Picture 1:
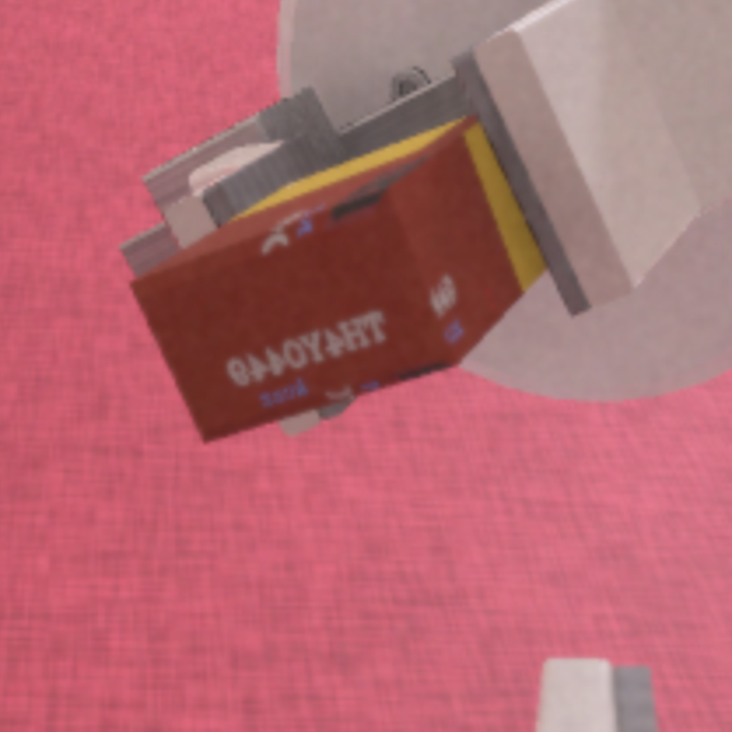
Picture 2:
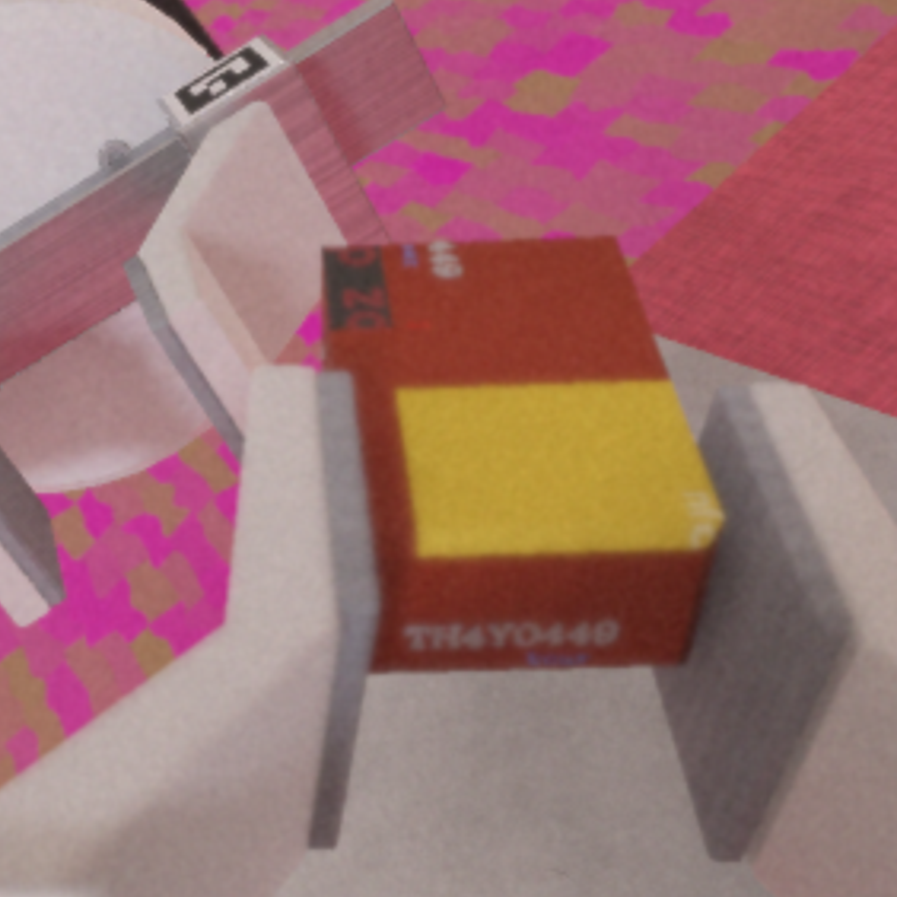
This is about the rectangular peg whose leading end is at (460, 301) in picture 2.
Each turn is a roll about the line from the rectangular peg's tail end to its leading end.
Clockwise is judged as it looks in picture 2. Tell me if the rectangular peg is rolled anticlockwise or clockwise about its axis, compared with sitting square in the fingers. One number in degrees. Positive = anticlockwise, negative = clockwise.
5

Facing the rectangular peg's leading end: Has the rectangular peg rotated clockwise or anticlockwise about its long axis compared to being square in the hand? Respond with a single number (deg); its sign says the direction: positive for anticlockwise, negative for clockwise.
-5

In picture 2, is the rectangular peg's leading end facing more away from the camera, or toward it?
away

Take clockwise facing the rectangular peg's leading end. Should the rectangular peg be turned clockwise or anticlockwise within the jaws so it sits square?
anticlockwise
